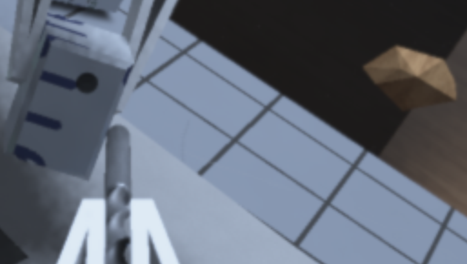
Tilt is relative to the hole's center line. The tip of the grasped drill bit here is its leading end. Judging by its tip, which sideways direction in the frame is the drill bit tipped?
Right

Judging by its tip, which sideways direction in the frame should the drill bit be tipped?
Left

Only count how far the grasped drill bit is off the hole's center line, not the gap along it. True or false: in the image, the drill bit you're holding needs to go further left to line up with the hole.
True

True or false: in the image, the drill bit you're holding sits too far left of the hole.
False

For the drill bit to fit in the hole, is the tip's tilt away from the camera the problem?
Yes
